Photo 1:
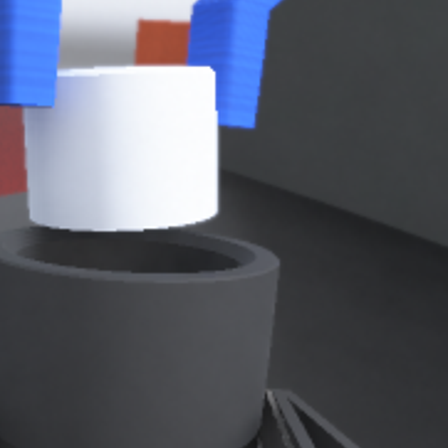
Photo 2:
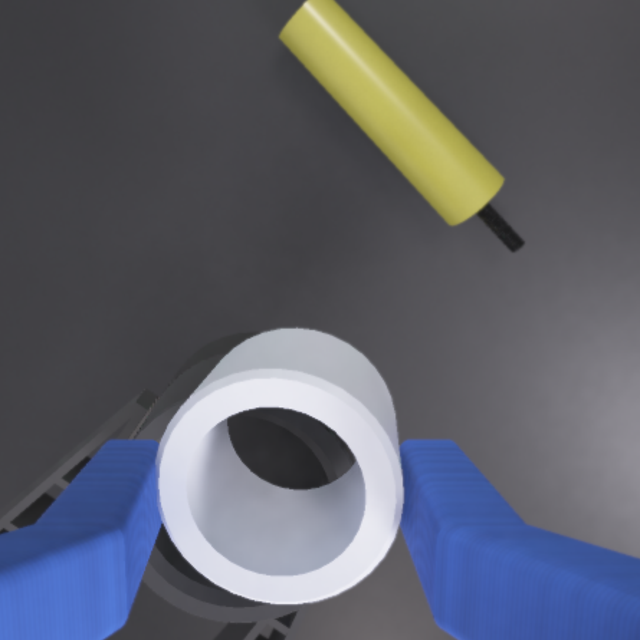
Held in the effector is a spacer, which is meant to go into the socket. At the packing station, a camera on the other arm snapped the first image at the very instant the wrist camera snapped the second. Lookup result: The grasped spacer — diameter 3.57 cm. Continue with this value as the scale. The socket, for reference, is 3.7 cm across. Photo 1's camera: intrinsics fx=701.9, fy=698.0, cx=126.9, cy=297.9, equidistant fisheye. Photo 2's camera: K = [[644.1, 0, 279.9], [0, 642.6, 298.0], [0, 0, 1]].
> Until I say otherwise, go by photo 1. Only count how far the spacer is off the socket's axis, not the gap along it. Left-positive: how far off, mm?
1.4 mm

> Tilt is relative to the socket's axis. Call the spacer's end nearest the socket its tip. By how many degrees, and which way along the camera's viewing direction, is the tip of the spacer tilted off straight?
3.5° away from the camera

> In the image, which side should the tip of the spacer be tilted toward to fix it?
Left

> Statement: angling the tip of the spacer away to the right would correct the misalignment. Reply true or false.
false

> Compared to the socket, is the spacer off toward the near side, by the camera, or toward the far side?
Toward the far side, 21.8 mm.
